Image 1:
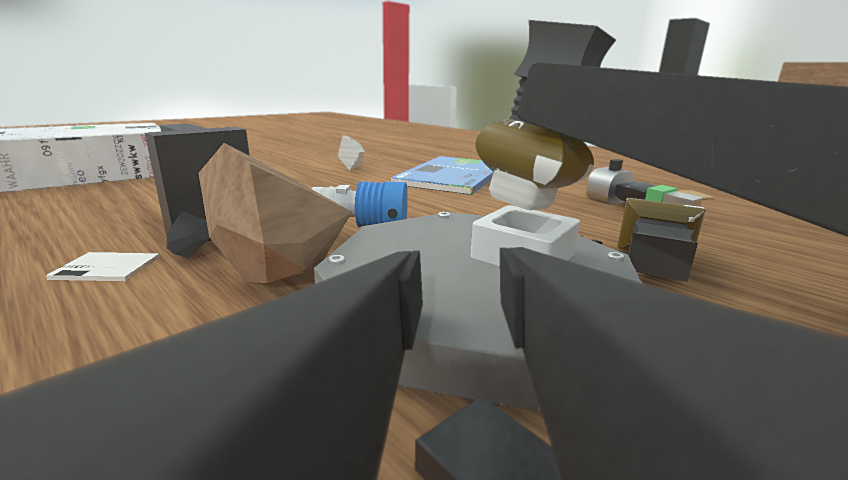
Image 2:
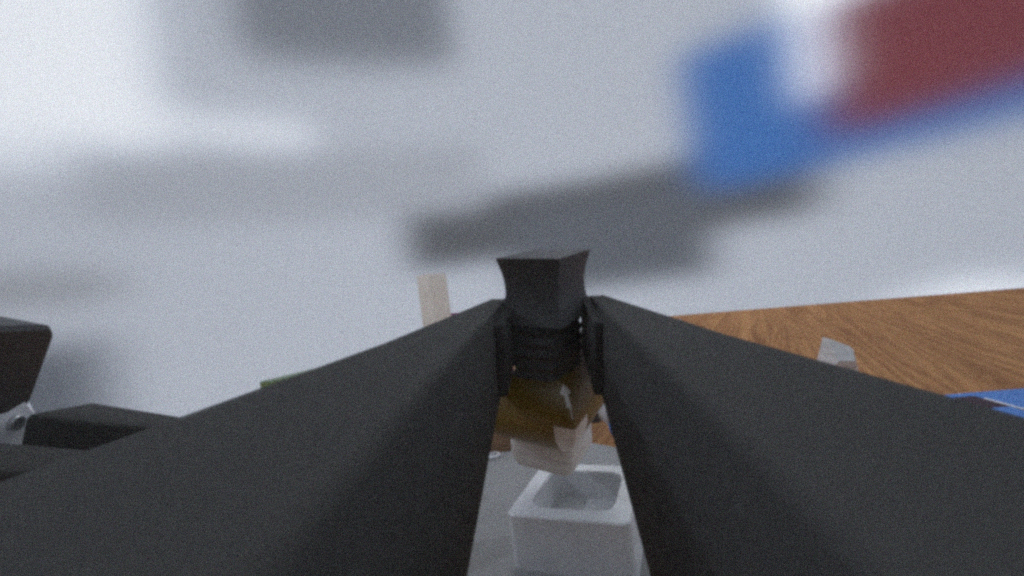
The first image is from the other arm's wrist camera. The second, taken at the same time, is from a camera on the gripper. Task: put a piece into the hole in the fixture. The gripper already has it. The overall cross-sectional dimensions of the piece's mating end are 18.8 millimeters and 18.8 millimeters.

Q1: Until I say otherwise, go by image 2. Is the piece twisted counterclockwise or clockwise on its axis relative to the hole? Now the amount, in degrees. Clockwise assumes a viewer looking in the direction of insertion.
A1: clockwise, 6.9°
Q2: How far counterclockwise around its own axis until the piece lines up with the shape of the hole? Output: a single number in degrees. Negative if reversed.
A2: 6.9
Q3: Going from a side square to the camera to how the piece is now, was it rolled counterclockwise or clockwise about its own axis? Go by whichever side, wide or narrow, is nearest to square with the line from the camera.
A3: clockwise
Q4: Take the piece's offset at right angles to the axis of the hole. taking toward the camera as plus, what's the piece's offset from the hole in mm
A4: -3.1 mm
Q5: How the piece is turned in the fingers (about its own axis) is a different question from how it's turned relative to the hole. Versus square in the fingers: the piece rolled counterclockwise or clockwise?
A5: clockwise
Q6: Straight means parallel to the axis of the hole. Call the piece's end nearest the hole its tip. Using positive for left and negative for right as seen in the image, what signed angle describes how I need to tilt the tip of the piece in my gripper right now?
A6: -5.1°
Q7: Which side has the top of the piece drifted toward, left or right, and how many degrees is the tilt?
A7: Right, 5.1°
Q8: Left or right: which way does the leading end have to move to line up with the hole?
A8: right
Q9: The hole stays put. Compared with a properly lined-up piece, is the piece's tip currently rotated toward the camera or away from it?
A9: The tip is rotated 10.3° away from the camera.
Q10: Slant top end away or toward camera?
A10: away
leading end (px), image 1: (519, 201)
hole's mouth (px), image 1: (527, 221)
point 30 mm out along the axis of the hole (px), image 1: (536, 141)
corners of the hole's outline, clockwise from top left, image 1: (488, 222), (513, 209), (564, 220), (543, 234)
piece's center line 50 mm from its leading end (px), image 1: (564, 55)
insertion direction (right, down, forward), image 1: [-0.02, 0.93, 0.36]
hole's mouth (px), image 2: (578, 488)
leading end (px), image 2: (552, 454)
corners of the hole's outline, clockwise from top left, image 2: (553, 470), (623, 472), (611, 511), (530, 505)
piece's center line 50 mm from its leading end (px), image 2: (546, 283)
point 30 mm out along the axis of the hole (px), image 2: (564, 381)
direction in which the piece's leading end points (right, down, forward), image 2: [0.05, 0.98, 0.17]
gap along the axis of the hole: 8.9 mm
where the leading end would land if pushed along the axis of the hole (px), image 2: (556, 485)
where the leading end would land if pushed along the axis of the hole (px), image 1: (517, 224)
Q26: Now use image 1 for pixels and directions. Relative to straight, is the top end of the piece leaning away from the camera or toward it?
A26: It leans 4.3 degrees away from the camera.
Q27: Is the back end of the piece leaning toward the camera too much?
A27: No
